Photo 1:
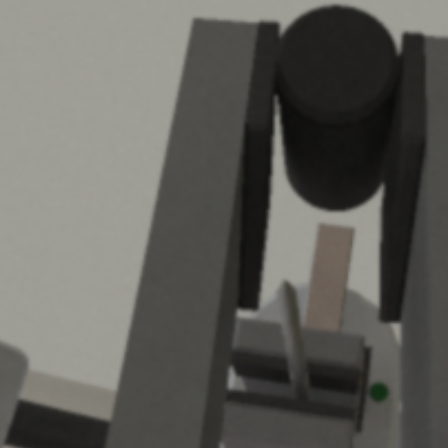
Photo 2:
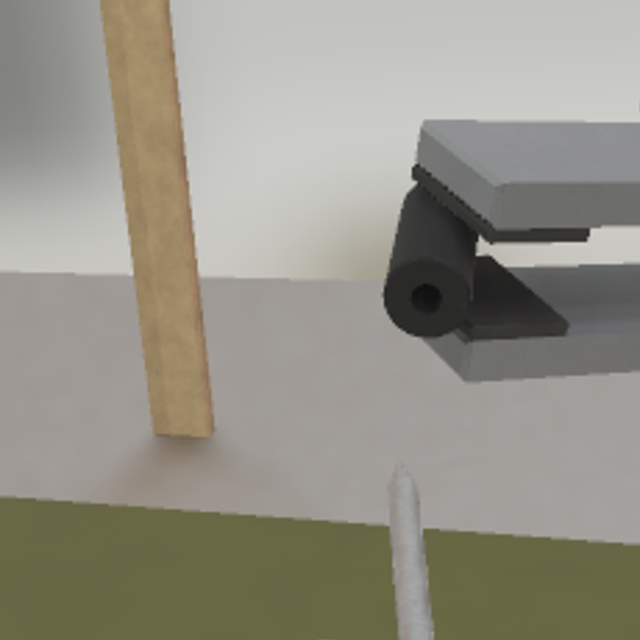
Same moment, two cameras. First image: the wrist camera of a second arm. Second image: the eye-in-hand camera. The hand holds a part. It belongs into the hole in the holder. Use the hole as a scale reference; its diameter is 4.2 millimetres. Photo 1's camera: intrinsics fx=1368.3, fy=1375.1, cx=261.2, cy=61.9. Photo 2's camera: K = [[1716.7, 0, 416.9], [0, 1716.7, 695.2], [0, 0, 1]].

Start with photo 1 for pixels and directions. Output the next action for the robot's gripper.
Swing the part's back end 8° away from the viewer, pivoting on its tip. Shift the part 8 mm to the right and 1 mm toward the viewer. Then guide it straight in.

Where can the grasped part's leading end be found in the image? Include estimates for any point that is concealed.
(284, 280)

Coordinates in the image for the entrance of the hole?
(336, 162)

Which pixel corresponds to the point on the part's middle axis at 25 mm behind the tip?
(293, 336)

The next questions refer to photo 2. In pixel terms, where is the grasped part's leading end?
(400, 463)

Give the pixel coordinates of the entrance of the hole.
(426, 299)

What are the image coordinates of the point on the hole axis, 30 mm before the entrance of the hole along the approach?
(409, 404)

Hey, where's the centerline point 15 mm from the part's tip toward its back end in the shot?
(407, 548)

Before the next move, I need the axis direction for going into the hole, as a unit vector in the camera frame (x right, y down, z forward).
[0.07, -0.60, 0.80]

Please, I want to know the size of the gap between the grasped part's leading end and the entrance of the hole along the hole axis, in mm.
58 mm

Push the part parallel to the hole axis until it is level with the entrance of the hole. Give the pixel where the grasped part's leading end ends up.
(436, 244)

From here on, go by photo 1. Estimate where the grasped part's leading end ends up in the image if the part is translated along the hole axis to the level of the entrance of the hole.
(267, 158)
